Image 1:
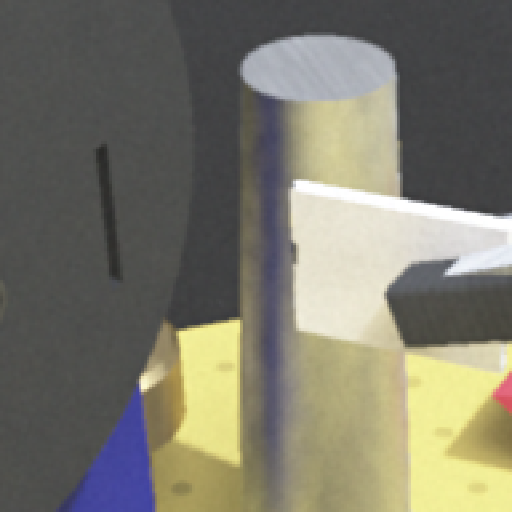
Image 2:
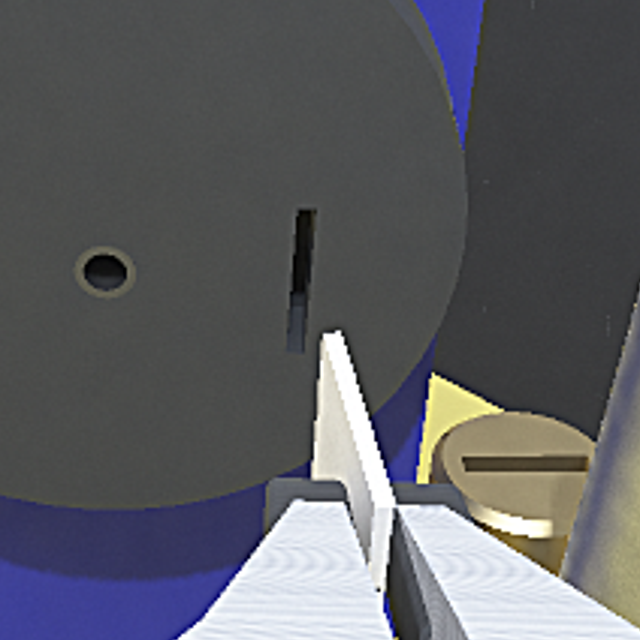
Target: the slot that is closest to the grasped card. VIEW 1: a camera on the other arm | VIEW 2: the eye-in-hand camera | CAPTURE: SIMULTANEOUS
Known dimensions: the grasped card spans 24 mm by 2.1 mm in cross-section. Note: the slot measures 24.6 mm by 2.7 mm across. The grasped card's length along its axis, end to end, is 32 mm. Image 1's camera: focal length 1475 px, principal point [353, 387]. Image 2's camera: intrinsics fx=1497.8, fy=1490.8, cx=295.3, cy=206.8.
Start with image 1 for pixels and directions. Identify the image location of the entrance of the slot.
[109, 218]
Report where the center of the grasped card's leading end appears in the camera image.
[295, 257]
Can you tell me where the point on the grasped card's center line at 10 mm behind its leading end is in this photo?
[359, 270]
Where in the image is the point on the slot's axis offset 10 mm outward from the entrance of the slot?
[162, 235]
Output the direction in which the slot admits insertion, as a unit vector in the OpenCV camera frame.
[-0.86, -0.30, 0.41]
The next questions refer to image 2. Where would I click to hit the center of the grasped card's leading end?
[324, 410]
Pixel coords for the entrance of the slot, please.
[300, 283]
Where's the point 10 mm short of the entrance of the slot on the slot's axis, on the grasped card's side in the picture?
[301, 322]
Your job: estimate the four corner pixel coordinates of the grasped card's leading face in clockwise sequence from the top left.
[322, 331], [339, 330], [327, 485], [311, 486]
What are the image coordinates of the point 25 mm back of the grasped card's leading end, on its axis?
[363, 548]
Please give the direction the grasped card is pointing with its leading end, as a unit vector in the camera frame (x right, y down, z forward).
[-0.15, -0.49, 0.86]
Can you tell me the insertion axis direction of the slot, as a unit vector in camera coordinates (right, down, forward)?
[0.00, -0.49, 0.87]
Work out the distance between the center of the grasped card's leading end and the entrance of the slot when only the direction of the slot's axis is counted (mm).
31.8 mm
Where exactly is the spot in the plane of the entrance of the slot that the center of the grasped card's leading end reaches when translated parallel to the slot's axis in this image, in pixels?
[320, 274]
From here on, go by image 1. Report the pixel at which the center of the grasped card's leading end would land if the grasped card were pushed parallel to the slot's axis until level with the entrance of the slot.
[119, 201]
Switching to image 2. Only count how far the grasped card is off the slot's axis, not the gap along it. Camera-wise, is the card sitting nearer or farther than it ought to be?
nearer
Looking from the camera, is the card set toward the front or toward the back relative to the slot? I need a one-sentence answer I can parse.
It is set toward the front.
